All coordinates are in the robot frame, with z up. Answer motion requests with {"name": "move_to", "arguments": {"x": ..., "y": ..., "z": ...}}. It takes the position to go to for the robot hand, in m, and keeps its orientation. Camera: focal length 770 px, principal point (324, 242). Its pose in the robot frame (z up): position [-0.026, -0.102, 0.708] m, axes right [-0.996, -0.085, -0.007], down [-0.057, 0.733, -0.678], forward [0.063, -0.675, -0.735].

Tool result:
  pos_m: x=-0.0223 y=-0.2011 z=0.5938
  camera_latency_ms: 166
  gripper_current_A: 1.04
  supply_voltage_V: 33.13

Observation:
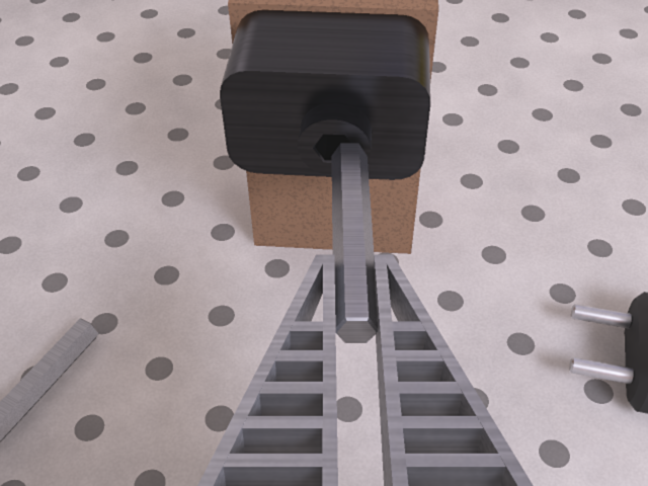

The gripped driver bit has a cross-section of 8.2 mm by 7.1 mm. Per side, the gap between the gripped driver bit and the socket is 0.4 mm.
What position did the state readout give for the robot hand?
x=-0.0223 y=-0.2011 z=0.5938
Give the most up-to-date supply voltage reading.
33.13 V
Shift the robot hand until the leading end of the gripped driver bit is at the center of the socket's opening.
{"name": "move_to", "arguments": {"x": -0.0186, "y": -0.2028, "z": 0.5939}}
